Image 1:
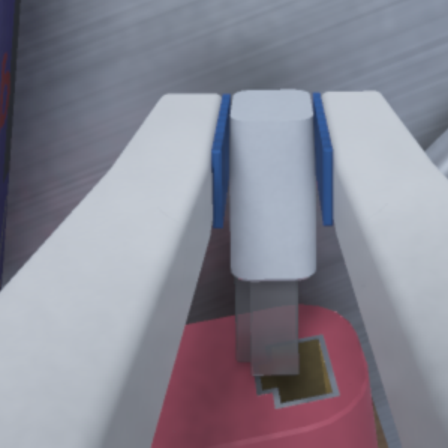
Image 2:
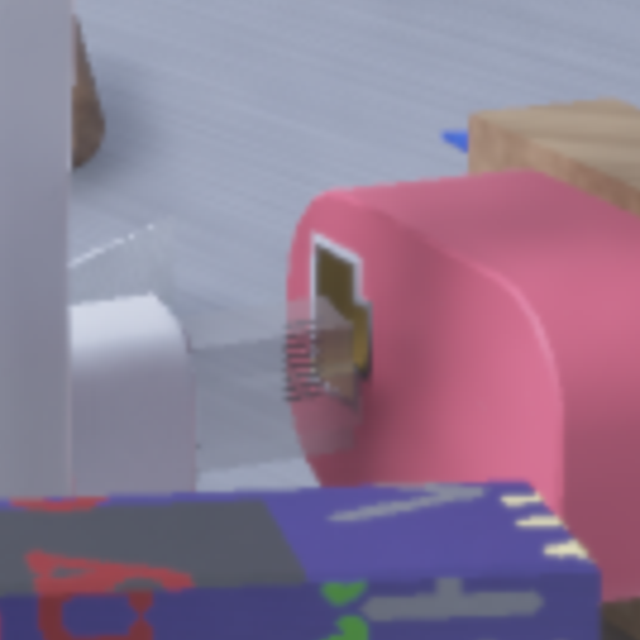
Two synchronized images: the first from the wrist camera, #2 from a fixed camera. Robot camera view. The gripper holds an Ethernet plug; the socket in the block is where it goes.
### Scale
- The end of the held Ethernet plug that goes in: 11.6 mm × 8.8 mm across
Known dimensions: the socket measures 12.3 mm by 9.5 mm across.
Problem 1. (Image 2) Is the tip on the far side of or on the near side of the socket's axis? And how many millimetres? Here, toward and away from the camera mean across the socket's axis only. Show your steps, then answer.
Image 2: tip at (341, 371), socket at (335, 321)
Image 1: tip at (274, 352), socket at (300, 369)
Let g be the gap along the axis, d the offset away from image 2's camera, and s the offset downward in image 2
s ≈ 4.4 mm
In image 2 it looks 0.1 mm out along the axis: 0.89 g + 0.45 d = 0.1
In image 1 it looks -3.4 mm across the axis (right is positive): 0.92 d - 0.39 s = -3.4
Solving: g = 1.0 mm, d = -1.8 mm
So: Near side, 1.8 mm
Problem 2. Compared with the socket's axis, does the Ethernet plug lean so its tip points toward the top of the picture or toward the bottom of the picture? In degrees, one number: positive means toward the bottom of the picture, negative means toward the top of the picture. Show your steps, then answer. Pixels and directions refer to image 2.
Tip at (341, 371)
20 mm back along its center line: (119, 405)
If it were straight, that would be at (130, 399)
The difference has a component of 5.2 px toward the bottom of the picture
At about 11.93 px/mm, that's 5.2 / 11.93 = 0.4 mm
Its rear end leans asin(0.4 / 20) = 1° that way, so its tip points toward the top of the picture
So: -1
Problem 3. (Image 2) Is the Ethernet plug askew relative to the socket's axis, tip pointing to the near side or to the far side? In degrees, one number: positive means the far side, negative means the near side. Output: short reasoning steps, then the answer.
If it were straight, the Ethernet plug would be seen about 63° from end-on
It's seen about 72° from end-on
Its rear end leans 72 - 63 = 9° to the far side, so its tip points to the near side
So: -9
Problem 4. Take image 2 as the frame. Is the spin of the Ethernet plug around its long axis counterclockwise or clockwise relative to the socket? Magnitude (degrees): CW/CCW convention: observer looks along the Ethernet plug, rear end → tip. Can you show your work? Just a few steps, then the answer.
Across its tip, its midline runs from (340, 310) to (342, 432)
Matched to the socket, that would run from (338, 307) to (344, 435)
So it's rolled about 6° clockwise
So: Clockwise, 6°
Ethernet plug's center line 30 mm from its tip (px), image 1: (272, 155)
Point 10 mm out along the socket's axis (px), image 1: (291, 308)
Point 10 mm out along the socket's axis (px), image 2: (231, 334)
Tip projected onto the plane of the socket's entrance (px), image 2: (351, 370)
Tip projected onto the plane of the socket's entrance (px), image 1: (275, 358)
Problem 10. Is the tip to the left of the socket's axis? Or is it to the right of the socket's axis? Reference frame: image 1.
Left
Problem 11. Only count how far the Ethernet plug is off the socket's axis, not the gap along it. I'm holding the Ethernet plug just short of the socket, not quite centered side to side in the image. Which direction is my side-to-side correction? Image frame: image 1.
Rightward.
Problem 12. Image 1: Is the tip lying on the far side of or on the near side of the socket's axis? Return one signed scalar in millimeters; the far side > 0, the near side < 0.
+3.4
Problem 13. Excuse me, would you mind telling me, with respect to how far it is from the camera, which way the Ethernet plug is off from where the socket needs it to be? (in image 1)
Too far from the camera
